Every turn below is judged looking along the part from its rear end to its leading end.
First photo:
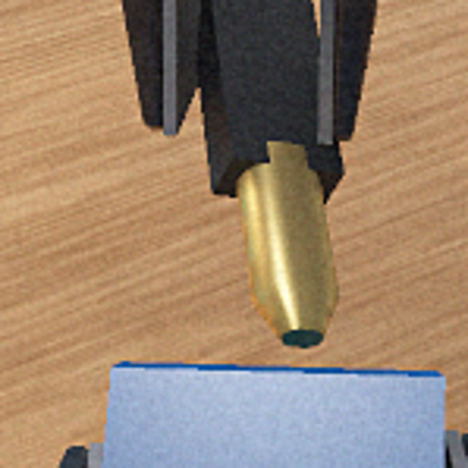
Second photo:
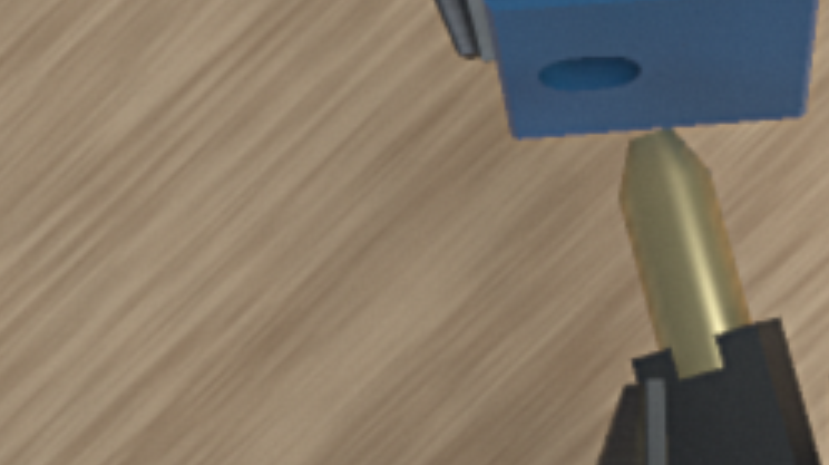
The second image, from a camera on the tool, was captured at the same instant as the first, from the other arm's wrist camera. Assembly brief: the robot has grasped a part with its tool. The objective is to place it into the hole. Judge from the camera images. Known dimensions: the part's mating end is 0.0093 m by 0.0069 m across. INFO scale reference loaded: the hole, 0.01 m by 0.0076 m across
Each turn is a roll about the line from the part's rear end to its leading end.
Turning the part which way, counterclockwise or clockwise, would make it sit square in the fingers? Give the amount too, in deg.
clockwise, 23.8°
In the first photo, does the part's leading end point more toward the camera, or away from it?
toward
